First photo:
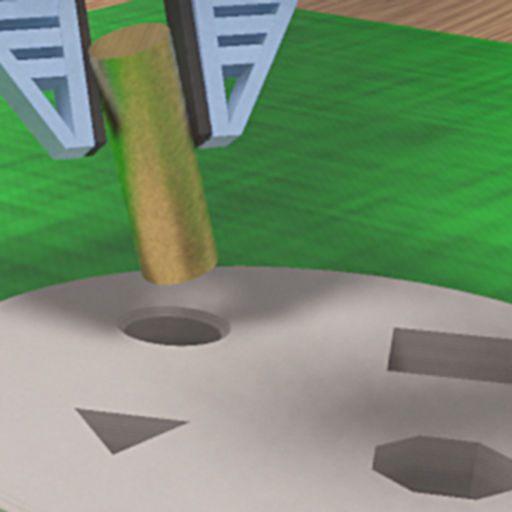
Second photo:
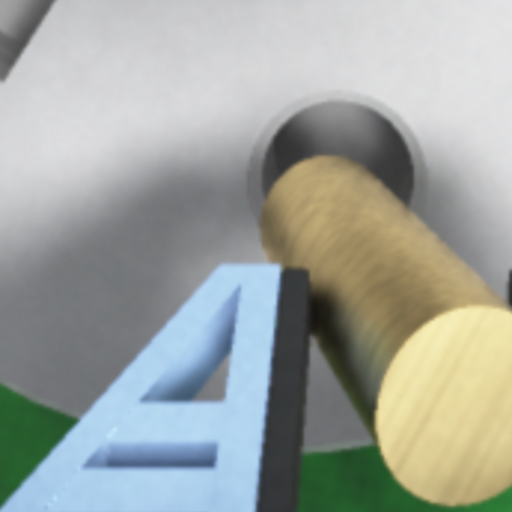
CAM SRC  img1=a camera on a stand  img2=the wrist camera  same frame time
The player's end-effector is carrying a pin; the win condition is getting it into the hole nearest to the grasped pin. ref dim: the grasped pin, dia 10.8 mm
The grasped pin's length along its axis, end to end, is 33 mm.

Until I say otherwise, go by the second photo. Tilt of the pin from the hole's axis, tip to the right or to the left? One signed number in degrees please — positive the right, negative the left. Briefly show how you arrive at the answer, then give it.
Tip at [324, 222]
30 mm back along its center line: [449, 379]
If it were straight, that would be at [288, 402]
The difference has a component of 155.0 px to the right
At about 17.35 px/mm, that's 155.0 / 17.35 = 8.9 mm
Its rear end leans asin(8.9 / 30) = 17° that way, so its tip points to the left
Answer: -17
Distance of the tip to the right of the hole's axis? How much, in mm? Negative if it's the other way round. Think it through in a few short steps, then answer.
Tip at [324, 222], hole at [337, 181]
Gap along the axis ≈ 8.7 mm
Pushed straight in, it lands at [331, 188]
Its miss has a component of 4.2 px to the left
Scale that way ≈ 11.24 px/mm
Offset = 4.2 / 11.24 = 0.4 mm
Answer: -0.4
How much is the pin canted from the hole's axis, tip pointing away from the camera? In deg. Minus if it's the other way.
5
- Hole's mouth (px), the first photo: [173, 325]
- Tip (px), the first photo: [179, 265]
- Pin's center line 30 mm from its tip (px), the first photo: [134, 64]
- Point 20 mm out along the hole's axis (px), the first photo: [185, 188]
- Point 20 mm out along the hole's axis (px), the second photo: [320, 266]
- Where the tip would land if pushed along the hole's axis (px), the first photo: [174, 323]
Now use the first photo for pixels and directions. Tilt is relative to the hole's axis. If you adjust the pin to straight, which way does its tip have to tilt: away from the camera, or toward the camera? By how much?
Toward the camera, 9 degrees
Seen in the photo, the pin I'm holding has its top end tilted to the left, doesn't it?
Yes
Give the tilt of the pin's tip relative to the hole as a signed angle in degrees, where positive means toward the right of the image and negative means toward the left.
+16°
